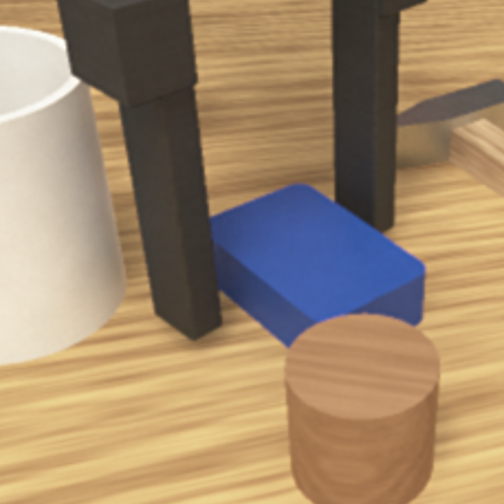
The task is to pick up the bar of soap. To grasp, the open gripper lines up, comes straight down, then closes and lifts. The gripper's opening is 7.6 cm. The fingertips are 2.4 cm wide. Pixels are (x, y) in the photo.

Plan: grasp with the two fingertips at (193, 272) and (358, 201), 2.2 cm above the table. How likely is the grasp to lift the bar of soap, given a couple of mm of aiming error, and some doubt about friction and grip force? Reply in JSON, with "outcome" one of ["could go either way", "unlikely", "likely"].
{"outcome": "could go either way"}
